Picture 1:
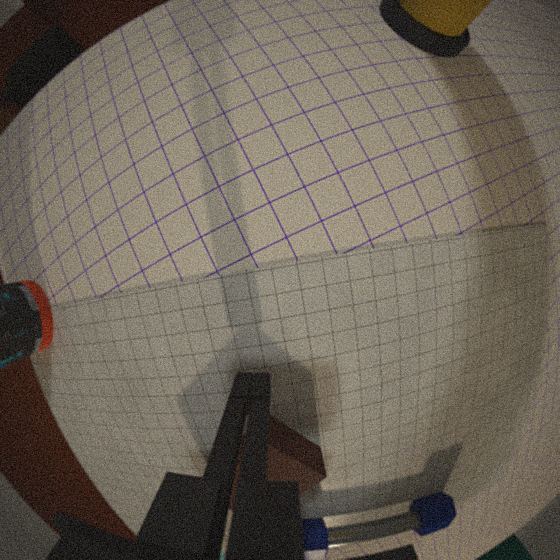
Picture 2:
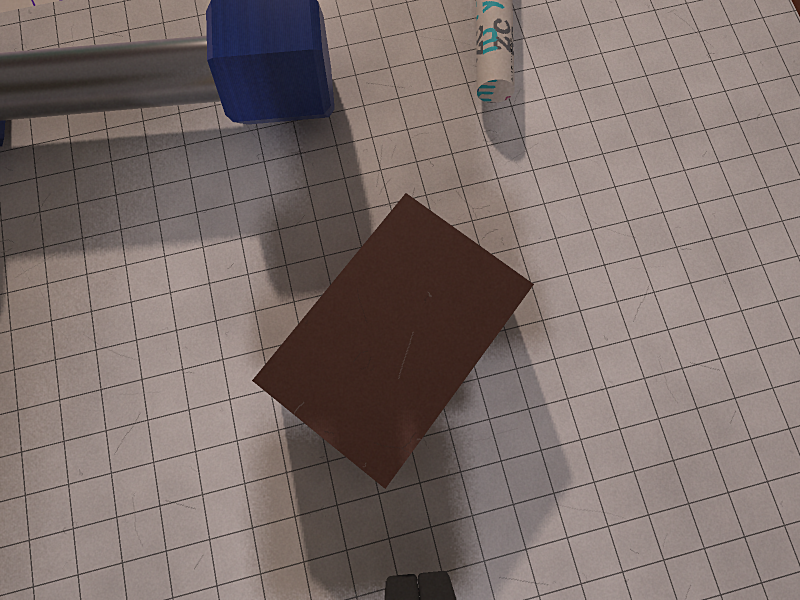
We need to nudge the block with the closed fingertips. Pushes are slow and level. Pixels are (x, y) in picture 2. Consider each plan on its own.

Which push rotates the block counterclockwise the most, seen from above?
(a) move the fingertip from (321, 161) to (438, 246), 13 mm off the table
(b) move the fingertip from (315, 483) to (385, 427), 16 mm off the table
(b)

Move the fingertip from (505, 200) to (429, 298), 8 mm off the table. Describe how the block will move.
It slides along with almost no turn.

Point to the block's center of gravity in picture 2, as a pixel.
(396, 338)

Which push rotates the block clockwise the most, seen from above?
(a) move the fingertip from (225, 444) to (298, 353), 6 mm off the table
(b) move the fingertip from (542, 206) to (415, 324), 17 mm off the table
(a)

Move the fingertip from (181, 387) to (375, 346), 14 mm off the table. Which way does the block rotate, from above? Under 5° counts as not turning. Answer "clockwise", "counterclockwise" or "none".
counterclockwise

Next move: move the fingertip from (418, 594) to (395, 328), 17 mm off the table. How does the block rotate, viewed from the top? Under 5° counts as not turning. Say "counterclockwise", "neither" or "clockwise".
clockwise

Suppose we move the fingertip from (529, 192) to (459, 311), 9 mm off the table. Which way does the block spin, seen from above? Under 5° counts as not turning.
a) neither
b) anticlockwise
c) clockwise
c

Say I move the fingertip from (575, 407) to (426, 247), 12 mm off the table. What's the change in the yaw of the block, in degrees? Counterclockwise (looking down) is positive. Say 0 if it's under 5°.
46

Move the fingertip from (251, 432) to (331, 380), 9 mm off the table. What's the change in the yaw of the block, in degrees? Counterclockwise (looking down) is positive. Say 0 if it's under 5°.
0

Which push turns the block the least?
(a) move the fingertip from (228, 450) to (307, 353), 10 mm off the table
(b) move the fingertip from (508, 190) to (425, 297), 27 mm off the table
(b)

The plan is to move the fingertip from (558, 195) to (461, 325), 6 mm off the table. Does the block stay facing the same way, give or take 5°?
No.

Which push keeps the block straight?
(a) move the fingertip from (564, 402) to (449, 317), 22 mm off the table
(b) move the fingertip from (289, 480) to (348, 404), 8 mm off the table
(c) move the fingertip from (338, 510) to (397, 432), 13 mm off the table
(b)
